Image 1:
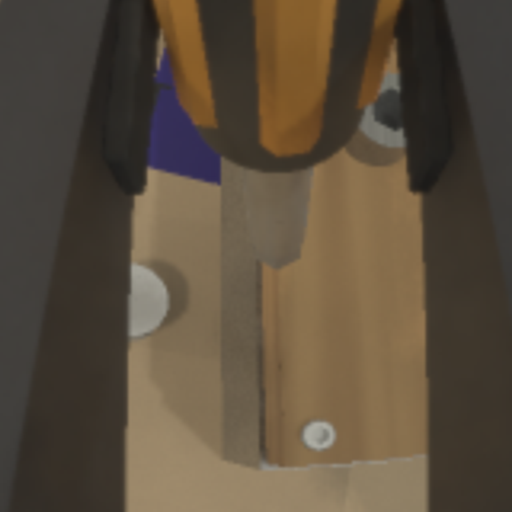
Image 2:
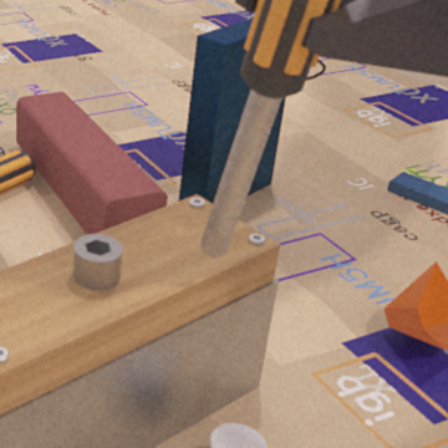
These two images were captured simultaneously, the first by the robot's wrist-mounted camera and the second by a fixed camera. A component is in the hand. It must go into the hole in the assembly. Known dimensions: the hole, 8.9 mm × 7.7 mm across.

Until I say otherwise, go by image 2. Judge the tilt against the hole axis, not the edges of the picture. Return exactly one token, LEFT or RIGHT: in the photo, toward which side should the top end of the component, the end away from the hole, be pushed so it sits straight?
LEFT
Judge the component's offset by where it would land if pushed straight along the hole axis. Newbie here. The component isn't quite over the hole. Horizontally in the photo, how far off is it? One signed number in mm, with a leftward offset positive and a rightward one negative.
-35 mm
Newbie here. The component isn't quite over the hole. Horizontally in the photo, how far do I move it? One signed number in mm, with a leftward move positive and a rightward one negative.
+35 mm
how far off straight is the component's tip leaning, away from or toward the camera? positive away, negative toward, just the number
+8.3°
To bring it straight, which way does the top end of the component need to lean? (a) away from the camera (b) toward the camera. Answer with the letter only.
a
